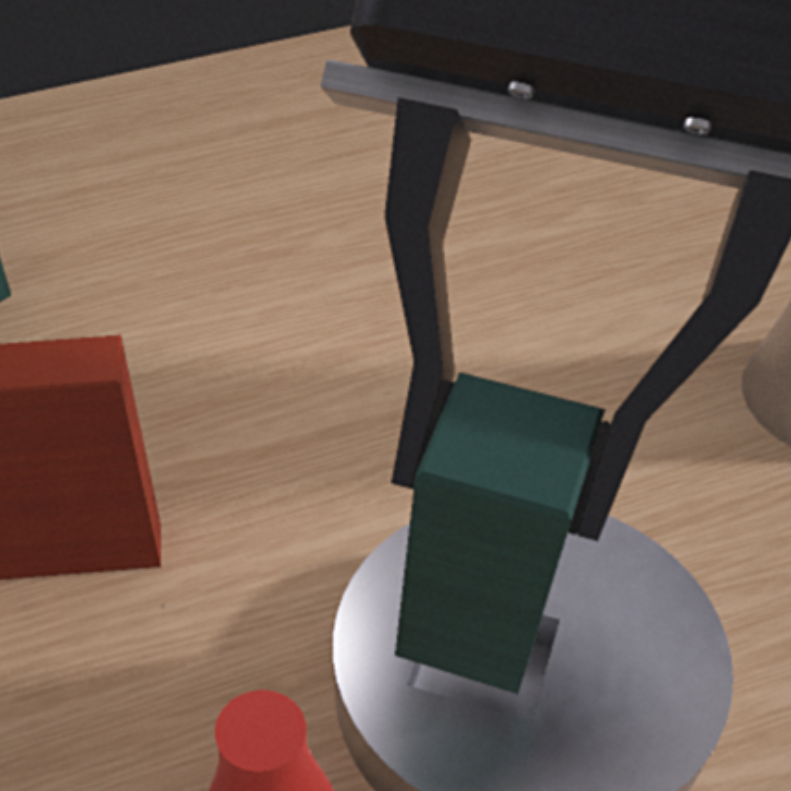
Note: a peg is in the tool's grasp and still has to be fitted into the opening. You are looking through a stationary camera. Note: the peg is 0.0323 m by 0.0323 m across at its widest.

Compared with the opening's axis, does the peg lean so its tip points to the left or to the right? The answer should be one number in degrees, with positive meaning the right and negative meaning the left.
-1.3
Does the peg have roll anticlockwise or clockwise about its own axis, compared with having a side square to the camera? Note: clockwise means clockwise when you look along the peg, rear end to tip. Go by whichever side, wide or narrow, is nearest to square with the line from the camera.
clockwise
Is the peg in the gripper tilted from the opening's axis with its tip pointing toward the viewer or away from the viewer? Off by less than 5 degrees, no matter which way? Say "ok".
ok
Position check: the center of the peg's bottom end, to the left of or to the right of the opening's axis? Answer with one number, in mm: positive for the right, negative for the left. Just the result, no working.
-4.3
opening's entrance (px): (485, 651)
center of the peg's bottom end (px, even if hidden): (472, 627)
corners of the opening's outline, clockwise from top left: (441, 587), (560, 619), (532, 721), (407, 685)
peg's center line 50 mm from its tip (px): (499, 504)
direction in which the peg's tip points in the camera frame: [0.01, 0.56, 0.83]
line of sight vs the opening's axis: 33.3 degrees
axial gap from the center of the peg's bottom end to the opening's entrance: 11.1 mm
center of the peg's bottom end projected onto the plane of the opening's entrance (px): (468, 650)
